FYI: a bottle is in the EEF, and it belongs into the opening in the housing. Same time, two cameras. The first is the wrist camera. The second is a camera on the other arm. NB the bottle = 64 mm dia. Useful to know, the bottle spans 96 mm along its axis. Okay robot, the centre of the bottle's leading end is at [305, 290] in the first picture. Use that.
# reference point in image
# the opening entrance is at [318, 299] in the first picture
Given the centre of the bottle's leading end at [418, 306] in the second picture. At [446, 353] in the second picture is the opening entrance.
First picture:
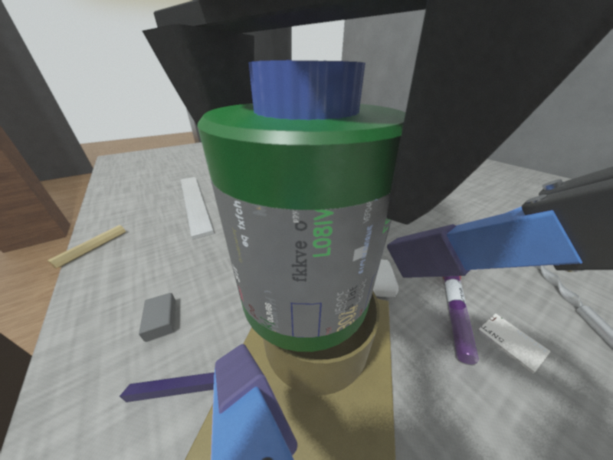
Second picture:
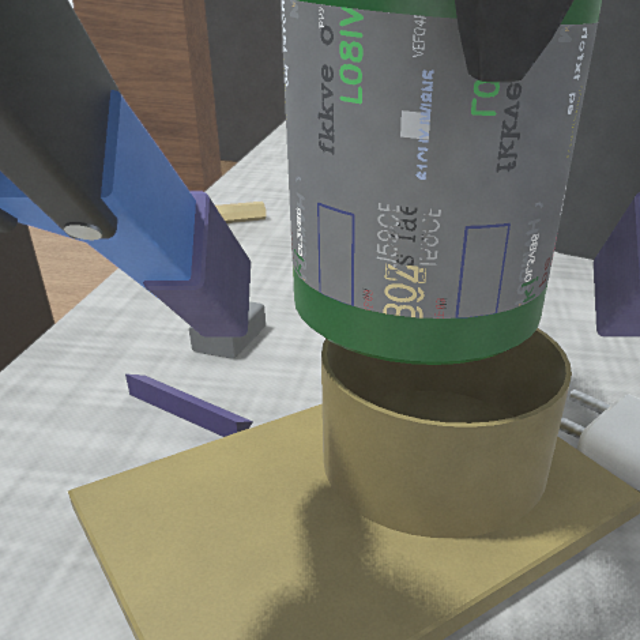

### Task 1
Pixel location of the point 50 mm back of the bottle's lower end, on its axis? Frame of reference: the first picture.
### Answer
[305, 207]
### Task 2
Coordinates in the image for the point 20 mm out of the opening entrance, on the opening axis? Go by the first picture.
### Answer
[319, 275]
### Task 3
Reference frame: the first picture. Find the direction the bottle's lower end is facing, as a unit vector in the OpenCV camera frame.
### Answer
[0.00, 0.83, 0.56]
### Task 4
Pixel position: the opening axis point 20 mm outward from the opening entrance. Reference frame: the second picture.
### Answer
[453, 285]
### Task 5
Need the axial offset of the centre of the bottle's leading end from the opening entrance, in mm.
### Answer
13 mm
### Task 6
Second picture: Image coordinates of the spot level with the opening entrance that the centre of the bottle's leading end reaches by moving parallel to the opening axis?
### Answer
[414, 350]
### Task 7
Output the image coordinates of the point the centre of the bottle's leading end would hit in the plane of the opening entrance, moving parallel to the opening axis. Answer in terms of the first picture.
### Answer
[304, 306]
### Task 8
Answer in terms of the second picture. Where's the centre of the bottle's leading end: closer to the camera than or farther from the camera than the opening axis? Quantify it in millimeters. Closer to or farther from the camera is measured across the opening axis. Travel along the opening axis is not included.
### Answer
0 mm
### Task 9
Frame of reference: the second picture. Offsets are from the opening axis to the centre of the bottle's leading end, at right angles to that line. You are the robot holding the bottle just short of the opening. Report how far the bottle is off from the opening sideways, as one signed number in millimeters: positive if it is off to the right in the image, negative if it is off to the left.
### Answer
-9 mm
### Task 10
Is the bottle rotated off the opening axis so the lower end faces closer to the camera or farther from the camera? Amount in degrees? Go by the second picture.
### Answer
0°
